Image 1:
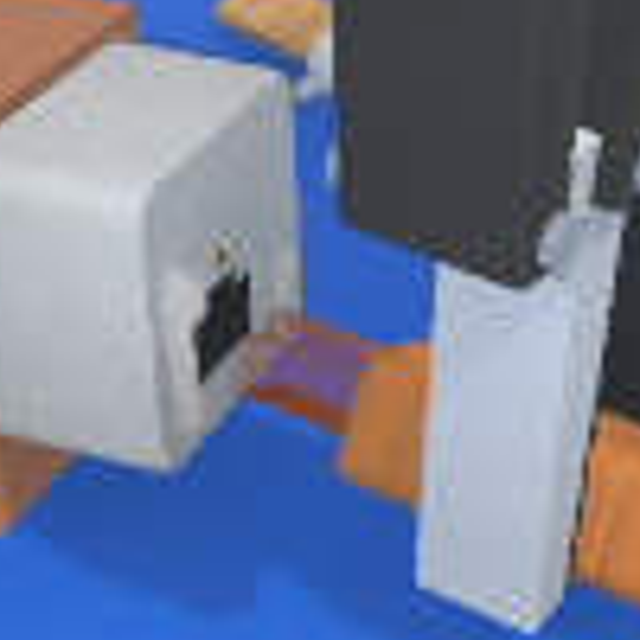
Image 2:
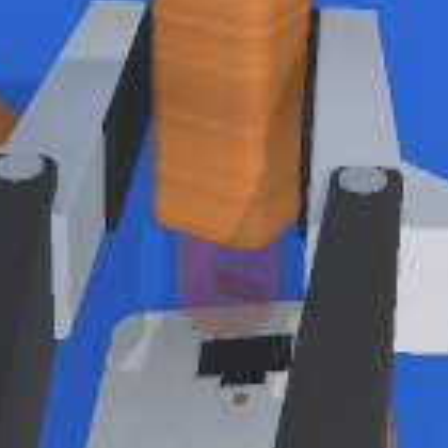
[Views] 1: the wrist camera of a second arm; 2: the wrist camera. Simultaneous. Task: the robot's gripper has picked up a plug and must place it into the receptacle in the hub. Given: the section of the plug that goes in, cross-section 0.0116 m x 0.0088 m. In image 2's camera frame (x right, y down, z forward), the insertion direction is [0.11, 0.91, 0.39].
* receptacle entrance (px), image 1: (223, 327)
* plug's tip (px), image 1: (264, 357)
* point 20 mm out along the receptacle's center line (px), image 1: (395, 366)
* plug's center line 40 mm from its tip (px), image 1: (590, 493)
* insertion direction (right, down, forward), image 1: [-0.94, -0.21, 0.28]
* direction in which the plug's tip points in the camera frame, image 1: [-0.88, -0.35, 0.33]
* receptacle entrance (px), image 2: (245, 355)
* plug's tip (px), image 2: (227, 314)
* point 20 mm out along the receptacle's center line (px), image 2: (225, 229)
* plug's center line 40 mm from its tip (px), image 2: (230, 39)
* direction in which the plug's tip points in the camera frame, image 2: [-0.03, 0.95, 0.31]
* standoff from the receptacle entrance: 3.5 mm
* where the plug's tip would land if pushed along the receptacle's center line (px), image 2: (231, 335)
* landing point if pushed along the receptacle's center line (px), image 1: (235, 350)
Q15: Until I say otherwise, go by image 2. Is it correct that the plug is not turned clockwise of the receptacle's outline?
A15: No
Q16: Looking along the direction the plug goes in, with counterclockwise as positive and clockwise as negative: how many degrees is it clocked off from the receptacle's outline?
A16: -26°
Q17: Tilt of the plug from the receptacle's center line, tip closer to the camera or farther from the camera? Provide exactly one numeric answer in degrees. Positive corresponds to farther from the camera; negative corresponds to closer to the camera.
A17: -4
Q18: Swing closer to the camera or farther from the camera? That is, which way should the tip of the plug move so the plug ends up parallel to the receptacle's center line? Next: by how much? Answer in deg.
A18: farther, 4 degrees
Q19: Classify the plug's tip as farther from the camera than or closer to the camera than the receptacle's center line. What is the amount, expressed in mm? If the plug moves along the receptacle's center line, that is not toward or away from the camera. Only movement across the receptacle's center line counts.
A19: farther, 4.6 mm
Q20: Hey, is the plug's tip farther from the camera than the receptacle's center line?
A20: yes
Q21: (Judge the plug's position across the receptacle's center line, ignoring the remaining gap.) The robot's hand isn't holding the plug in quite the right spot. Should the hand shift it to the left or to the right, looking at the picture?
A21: It should shift it to the right.
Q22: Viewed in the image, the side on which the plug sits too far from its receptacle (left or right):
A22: Left
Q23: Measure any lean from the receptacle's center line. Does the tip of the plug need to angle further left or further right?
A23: Further right
